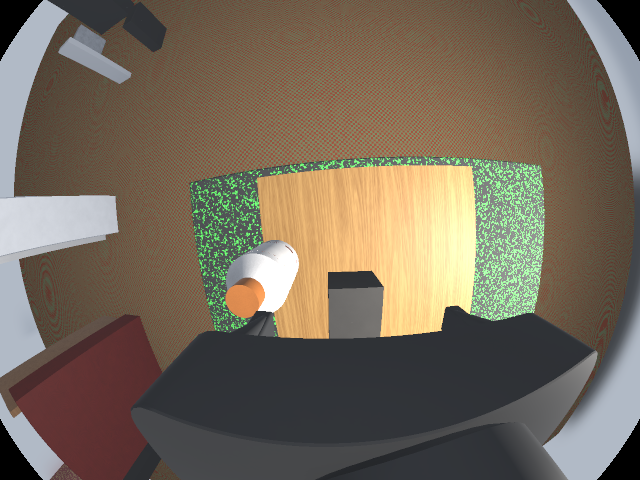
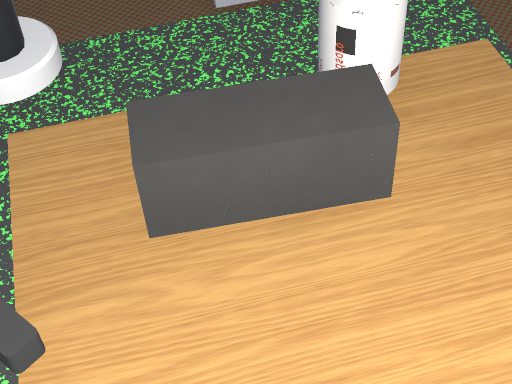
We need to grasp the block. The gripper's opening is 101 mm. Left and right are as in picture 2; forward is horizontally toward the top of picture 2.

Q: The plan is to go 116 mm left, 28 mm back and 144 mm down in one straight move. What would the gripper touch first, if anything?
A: Nothing
